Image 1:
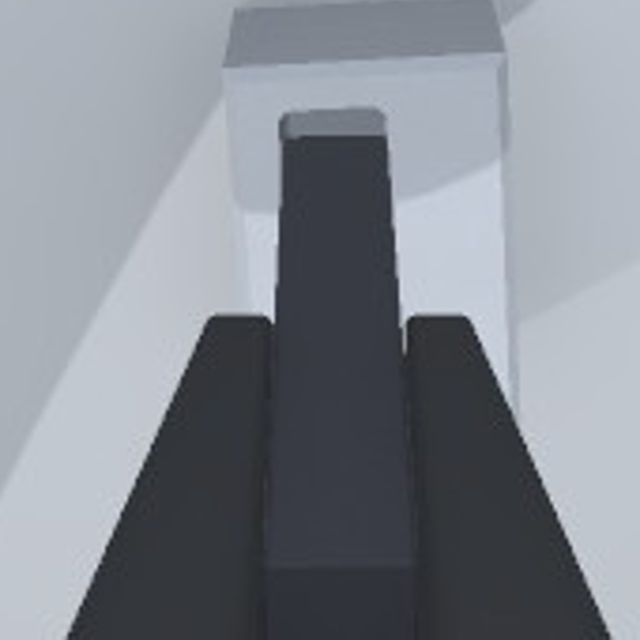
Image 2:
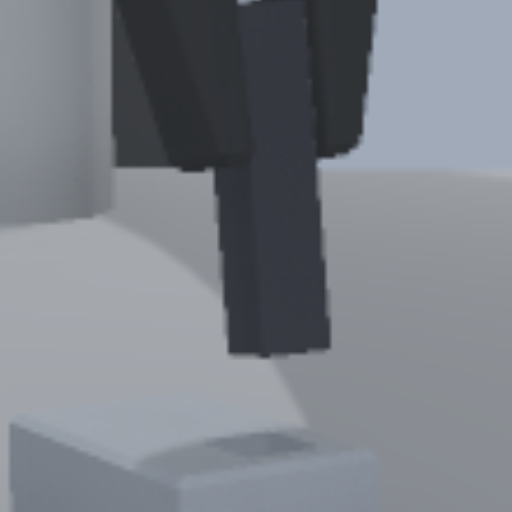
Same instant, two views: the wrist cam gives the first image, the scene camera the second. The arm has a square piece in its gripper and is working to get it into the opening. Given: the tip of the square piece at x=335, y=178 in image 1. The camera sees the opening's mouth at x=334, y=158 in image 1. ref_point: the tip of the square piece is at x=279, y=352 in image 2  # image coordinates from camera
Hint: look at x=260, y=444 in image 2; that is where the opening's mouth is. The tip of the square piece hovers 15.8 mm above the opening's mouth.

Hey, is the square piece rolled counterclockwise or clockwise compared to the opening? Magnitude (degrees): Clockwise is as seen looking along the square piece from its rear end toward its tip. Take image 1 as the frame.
clockwise, 3°

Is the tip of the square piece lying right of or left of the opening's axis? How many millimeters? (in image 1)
0 mm

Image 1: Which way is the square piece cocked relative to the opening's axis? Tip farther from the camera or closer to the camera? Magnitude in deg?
closer, 8°

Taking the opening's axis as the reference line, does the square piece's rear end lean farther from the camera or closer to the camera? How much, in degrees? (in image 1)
farther, 8°

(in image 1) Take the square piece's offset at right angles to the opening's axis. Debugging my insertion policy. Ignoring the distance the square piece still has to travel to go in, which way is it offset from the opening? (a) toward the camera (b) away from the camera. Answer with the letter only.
a
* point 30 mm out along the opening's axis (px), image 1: x=333, y=301
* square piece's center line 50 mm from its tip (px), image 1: x=340, y=583
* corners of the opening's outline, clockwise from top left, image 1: x=277, y=111, x=385, y=106, x=390, y=204, x=284, y=210
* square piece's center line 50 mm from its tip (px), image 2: x=253, y=25
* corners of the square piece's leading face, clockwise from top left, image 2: x=225, y=355, x=293, y=347, x=334, y=349, x=265, y=358
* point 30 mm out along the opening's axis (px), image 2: x=259, y=255
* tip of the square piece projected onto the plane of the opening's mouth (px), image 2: x=279, y=452
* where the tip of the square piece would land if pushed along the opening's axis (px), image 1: x=335, y=114

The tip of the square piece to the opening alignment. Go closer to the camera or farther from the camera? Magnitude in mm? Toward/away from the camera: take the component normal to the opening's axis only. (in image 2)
farther, 5 mm

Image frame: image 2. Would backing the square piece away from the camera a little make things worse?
No
